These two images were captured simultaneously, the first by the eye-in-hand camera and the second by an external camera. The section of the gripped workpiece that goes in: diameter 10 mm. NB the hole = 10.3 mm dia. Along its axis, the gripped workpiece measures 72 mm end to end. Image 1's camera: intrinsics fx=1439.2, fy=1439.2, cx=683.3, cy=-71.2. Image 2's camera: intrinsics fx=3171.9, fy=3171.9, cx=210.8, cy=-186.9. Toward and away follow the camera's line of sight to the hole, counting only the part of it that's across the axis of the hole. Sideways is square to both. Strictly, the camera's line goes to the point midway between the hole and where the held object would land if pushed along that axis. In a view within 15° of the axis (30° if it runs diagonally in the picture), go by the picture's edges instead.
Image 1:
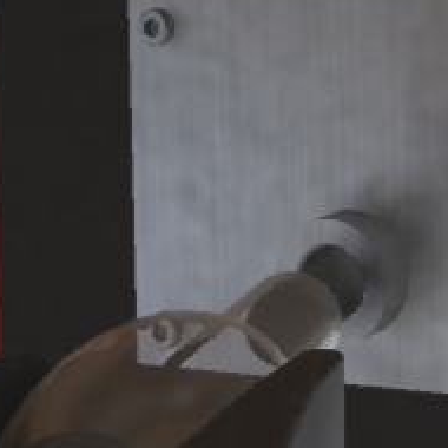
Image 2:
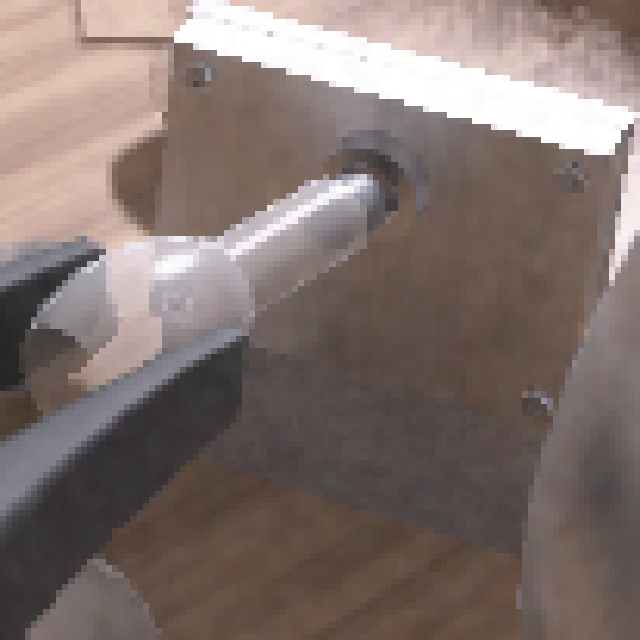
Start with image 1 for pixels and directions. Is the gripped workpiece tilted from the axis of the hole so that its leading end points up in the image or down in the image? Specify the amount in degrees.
up, 7.3 degrees

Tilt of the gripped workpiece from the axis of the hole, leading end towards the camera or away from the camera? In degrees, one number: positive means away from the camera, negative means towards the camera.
17.9

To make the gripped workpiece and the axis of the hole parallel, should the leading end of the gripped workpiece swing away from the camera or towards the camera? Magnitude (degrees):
towards, 17.9 degrees

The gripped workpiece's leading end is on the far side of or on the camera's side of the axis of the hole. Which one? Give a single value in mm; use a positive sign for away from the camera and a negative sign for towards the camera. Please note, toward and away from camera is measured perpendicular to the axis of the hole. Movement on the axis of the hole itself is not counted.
1.6
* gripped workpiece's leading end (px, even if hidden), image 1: (304, 307)
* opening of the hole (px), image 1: (329, 283)
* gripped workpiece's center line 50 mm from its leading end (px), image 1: (173, 439)
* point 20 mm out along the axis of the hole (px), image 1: (239, 323)
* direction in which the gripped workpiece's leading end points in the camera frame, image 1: [0.00, 0.00, 1.00]
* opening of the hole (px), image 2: (366, 195)
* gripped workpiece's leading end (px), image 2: (363, 199)
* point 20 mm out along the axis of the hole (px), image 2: (325, 255)
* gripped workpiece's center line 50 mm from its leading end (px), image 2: (160, 321)
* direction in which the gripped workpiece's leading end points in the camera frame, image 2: [0.65, -0.29, 0.70]
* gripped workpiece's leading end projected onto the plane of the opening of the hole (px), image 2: (372, 185)
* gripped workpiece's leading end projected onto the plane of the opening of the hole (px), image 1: (325, 298)
